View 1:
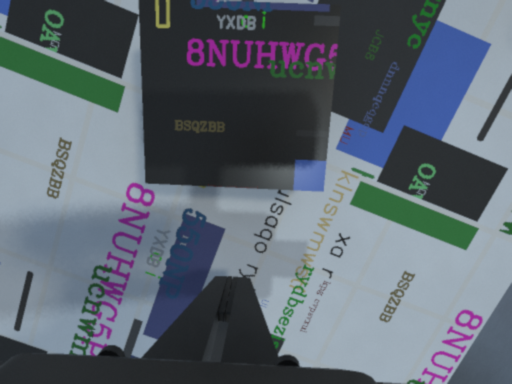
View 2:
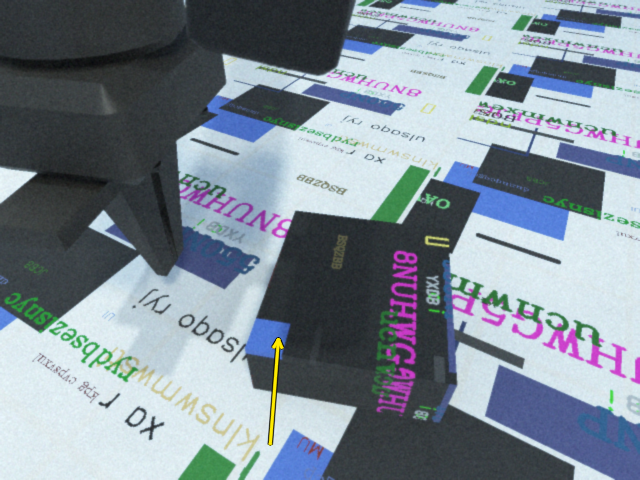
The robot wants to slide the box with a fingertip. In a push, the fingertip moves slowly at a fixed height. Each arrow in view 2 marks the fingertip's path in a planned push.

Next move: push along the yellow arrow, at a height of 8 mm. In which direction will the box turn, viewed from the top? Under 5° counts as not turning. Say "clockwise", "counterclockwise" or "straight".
clockwise
